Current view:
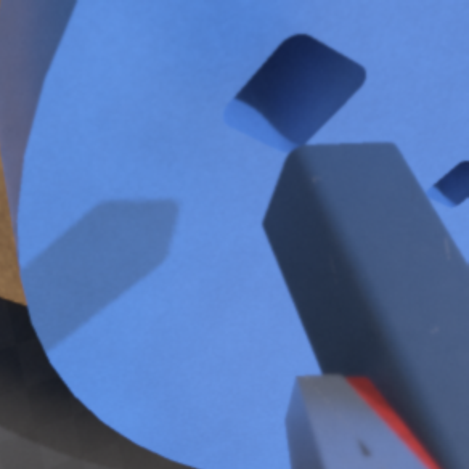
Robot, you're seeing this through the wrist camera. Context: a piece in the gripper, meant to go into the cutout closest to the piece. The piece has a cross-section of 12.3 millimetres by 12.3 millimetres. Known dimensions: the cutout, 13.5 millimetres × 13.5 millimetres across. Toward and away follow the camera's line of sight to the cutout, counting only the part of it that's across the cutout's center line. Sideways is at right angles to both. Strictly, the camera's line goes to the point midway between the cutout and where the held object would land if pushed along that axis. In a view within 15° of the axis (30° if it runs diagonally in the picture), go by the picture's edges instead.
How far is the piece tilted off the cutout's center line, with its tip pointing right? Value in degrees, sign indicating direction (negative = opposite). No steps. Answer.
1

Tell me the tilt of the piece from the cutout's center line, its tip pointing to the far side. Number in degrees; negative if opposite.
1

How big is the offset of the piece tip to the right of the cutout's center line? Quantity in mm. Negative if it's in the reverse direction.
-1.4

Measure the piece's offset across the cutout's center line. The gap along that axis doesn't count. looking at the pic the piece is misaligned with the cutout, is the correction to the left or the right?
to the right

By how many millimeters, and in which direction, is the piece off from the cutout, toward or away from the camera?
0.7 mm away from the camera

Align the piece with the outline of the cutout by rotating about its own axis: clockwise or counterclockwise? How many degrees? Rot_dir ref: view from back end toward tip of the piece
clockwise, 28 deg

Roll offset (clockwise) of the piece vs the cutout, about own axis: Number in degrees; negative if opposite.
-28

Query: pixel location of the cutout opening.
[293, 96]

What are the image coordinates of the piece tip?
[327, 189]

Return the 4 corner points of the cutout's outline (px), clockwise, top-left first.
[295, 26], [375, 73], [292, 157], [214, 119]

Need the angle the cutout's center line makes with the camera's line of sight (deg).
41 deg

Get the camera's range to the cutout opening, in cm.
11.7 cm

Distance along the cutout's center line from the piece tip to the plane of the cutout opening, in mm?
15.8 mm

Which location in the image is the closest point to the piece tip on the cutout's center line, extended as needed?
[337, 179]

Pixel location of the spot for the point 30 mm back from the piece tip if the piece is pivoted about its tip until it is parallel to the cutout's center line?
[437, 402]

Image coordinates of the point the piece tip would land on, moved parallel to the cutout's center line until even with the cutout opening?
[284, 106]

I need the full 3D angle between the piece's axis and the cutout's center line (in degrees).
1 deg
